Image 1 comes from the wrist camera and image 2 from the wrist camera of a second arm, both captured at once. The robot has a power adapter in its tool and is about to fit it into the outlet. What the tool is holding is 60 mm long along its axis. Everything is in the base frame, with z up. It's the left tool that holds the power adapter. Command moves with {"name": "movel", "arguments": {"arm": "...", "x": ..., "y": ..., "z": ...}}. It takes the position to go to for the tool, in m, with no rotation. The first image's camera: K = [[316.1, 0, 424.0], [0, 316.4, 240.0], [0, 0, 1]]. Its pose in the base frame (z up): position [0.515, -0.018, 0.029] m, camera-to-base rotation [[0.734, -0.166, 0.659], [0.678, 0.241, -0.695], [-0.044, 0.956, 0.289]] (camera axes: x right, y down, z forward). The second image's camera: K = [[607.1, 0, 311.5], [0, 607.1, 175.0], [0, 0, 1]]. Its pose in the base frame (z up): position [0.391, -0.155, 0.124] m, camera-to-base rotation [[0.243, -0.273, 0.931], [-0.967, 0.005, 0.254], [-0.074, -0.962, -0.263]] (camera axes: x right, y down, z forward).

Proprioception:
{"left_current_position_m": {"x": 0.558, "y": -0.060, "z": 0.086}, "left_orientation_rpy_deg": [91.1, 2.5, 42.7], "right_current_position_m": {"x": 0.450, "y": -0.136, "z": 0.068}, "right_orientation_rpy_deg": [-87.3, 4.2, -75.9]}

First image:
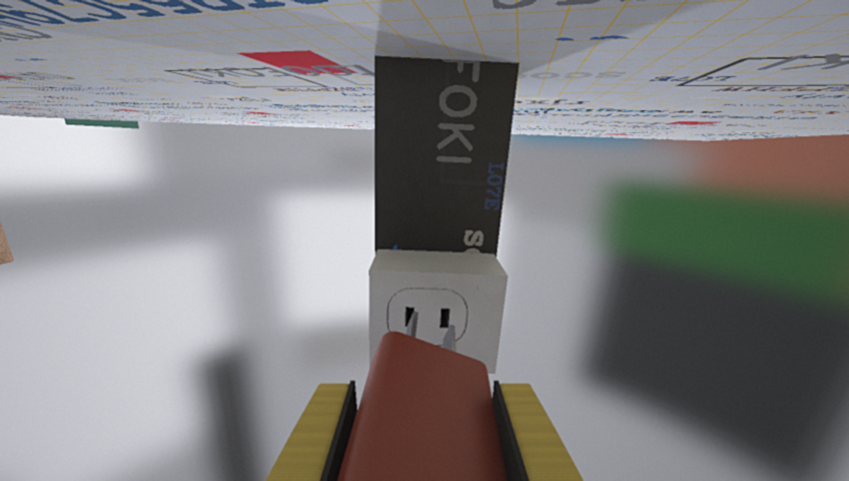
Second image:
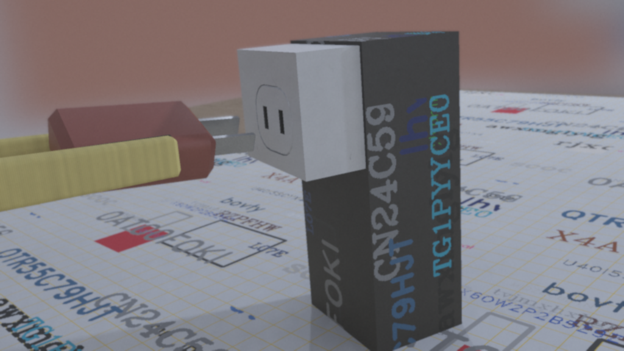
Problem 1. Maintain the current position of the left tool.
{"name": "movel", "arguments": {"arm": "left", "x": 0.558, "y": -0.060, "z": 0.086}}
